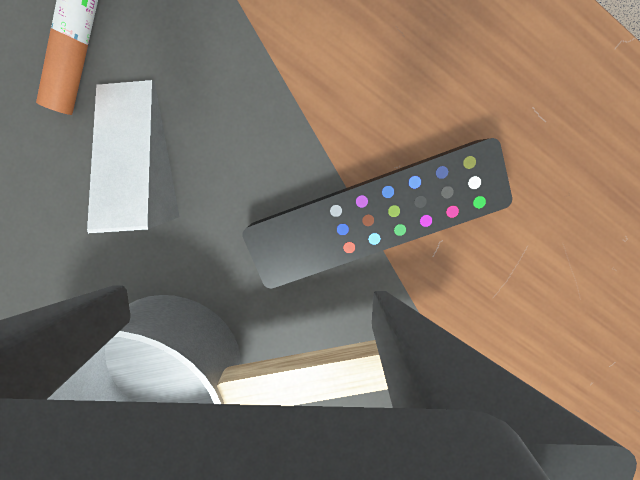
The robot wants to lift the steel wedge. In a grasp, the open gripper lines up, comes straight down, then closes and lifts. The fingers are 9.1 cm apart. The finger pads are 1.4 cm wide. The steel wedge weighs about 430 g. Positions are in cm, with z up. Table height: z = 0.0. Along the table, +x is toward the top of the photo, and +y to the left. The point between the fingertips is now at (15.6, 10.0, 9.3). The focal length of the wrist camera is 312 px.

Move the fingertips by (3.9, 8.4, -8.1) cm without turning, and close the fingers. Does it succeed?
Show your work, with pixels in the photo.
Open fingertips: (61, 182) and (213, 184)
Their height above the table: 1.2 cm
Way in: clear.
The fingers overlap it by 1.9 cm from their tips.
Width at the pads: 3.3 cm
Once gripped, the pads press on it about 5° from head-on.
Weight: about 430 g
Center of mass: (133, 174), 0.5 cm horizontally from the middle of where it's gripped
The pads can hold that.
Answer: Yes.
